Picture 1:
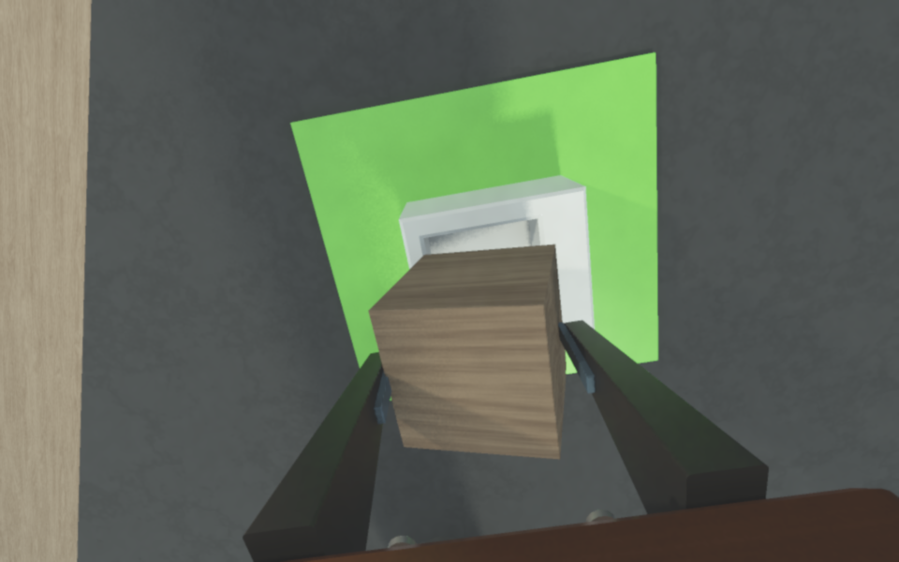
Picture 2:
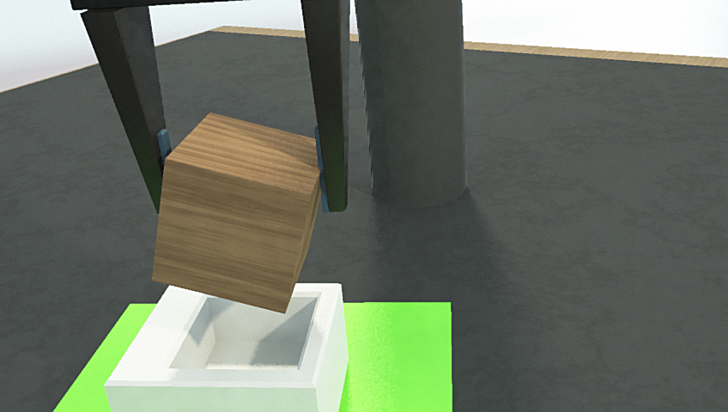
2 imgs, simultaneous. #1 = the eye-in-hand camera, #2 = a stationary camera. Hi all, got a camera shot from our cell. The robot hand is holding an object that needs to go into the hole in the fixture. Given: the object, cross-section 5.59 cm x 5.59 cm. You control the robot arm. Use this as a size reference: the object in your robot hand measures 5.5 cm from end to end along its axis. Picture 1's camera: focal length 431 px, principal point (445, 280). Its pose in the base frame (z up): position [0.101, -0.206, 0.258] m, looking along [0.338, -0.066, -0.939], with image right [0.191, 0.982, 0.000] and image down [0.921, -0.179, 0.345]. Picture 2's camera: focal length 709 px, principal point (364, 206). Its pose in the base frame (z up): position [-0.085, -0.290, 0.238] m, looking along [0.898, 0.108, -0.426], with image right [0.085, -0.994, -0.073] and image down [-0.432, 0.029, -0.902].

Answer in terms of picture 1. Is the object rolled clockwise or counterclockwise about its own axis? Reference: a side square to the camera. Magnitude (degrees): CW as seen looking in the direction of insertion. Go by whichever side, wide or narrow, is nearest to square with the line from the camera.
Counterclockwise, 28°
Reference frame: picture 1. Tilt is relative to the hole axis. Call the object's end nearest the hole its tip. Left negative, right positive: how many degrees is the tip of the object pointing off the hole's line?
17°
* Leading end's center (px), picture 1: (495, 309)
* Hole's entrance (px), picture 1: (488, 282)
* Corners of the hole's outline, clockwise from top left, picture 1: (423, 239), (538, 219), (549, 323), (443, 340)
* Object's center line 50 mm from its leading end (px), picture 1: (468, 375)
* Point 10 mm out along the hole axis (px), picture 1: (490, 290)
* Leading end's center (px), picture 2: (236, 263)
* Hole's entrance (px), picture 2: (247, 327)
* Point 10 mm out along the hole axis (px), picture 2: (244, 309)
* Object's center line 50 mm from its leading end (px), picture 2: (253, 161)
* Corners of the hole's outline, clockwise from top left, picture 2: (206, 294), (317, 293), (295, 366), (166, 365)
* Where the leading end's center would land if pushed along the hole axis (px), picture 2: (247, 327)
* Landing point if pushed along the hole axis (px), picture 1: (488, 282)
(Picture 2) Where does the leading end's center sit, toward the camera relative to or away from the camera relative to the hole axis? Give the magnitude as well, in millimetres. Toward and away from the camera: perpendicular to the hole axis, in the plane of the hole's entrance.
Toward, 0.3 mm
